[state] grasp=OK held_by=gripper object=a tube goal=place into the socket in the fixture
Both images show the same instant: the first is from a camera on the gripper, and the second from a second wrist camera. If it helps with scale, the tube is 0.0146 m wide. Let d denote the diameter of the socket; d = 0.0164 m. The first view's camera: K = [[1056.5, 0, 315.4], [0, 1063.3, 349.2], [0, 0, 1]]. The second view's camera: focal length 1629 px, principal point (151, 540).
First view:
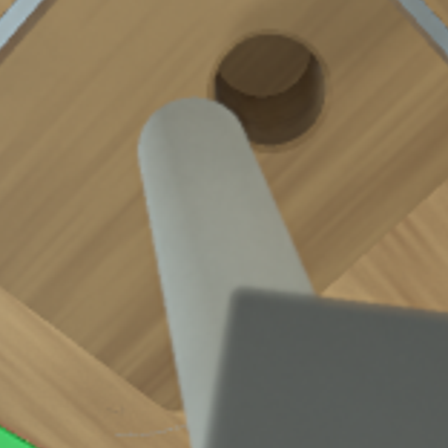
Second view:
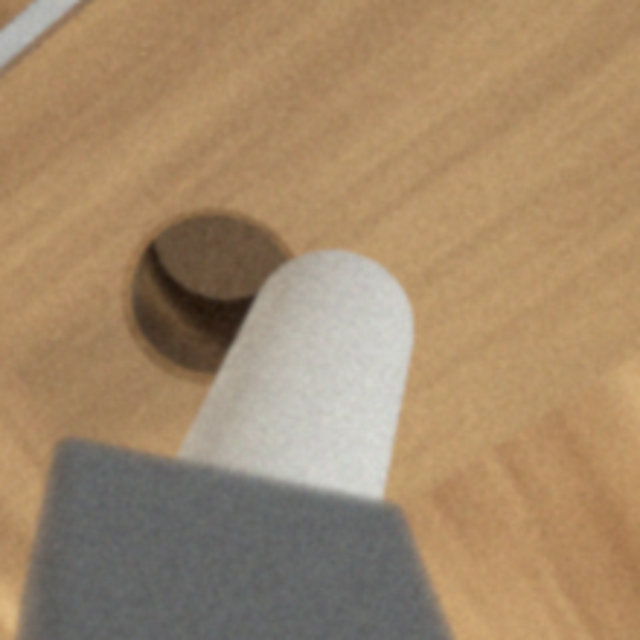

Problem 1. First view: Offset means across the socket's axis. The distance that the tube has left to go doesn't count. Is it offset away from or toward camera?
Away
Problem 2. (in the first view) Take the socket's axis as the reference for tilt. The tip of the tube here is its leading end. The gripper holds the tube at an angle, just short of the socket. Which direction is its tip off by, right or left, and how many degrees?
Left, 7 degrees
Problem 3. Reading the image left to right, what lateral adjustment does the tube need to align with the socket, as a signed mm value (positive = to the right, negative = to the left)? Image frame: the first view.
+11 mm
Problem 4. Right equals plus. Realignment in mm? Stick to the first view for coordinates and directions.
11 mm
